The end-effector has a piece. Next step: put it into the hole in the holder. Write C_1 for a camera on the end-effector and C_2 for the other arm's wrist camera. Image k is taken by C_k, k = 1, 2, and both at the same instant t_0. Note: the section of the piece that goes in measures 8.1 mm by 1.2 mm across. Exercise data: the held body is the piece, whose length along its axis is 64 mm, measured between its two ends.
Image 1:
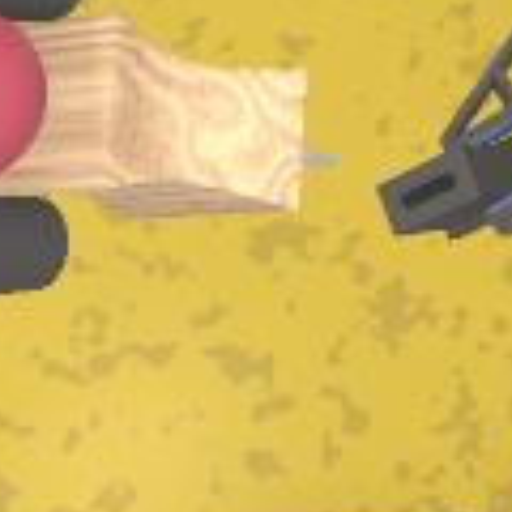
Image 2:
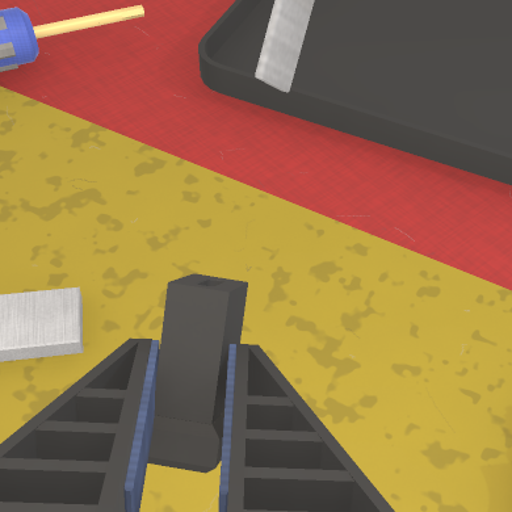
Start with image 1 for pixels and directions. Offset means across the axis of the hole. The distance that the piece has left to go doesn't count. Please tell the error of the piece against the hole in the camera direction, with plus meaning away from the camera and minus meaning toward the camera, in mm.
+1.6 mm

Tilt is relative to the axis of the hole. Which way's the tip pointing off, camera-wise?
Toward the camera.

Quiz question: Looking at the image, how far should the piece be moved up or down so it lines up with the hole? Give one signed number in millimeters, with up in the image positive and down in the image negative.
-4.4 mm

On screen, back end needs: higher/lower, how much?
Lower, 7°

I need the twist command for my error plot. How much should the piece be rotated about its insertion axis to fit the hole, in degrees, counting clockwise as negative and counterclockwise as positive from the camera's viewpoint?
21°

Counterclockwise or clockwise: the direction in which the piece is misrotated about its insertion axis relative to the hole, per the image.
clockwise
